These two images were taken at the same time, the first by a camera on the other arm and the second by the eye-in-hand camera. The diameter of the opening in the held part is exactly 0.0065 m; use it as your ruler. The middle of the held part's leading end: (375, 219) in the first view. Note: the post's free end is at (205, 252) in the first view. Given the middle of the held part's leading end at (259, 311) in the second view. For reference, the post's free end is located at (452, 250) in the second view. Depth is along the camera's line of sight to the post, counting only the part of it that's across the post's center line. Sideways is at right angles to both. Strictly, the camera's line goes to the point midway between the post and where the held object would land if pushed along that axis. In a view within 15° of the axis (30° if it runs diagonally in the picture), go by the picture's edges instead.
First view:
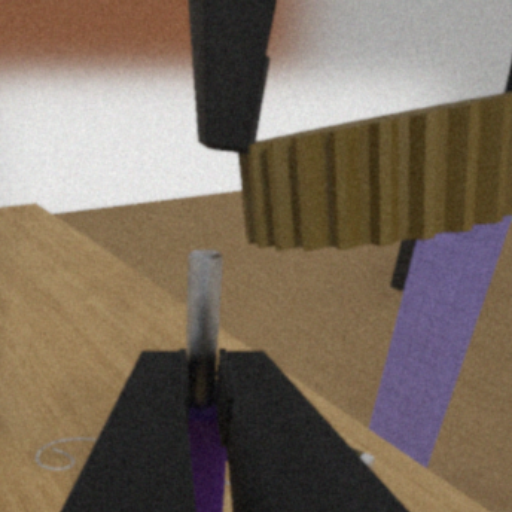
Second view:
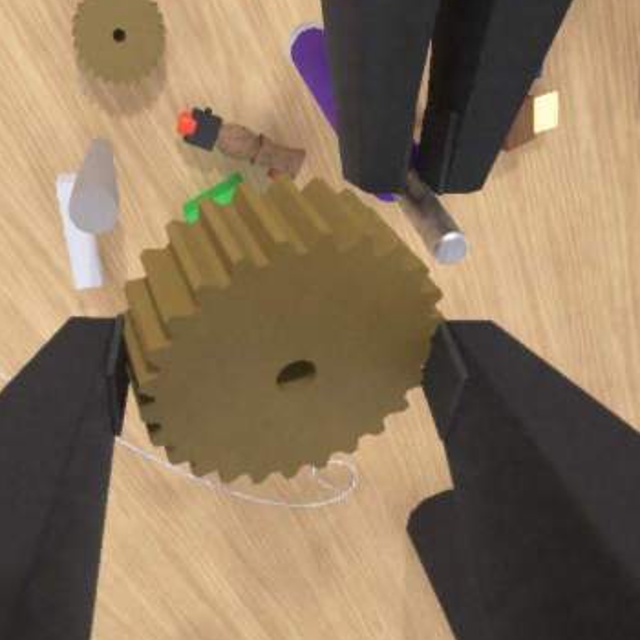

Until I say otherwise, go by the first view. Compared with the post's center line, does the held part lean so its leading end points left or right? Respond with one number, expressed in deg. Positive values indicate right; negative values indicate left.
10
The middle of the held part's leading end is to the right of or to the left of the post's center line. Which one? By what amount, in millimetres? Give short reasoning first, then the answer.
Leading end at (375, 219), post at (205, 252)
Gap along the axis ≈ 4.5 mm
Pushed straight on, it lands at (371, 243)
Its miss has a component of 163.7 px right
Scale that way ≈ 5.47 px/mm
Offset = 163.7 / 5.47 = 29.9 mm
Answer: 29.9 mm right
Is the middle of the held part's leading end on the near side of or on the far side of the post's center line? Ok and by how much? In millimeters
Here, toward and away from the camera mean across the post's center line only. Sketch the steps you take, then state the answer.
The first view: leading end at (375, 219), post at (205, 252)
The second view: leading end at (259, 311), post at (452, 250)
Let g be the gap along the axis, d the offset away from the first view's camera, and s the offset to the right in the first view
s ≈ 29.9 mm
In the first view it looks 6.6 mm out along the axis: 0.98 g + 0.18 d - 0.03 s = 6.6
In the second view it looks -30.1 mm across the axis (right is positive): -0.84 d - 0.55 s = -30.1
Solving: g = 4.7 mm, d = 16.3 mm
Answer: 16.3 mm to the far side
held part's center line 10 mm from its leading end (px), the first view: (374, 163)
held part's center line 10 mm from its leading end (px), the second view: (279, 347)
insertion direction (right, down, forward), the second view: [-0.08, -0.66, 0.75]
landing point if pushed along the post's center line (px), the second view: (256, 296)
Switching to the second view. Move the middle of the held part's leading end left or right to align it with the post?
right
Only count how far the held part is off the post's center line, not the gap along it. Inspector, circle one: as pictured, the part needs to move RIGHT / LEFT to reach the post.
Right
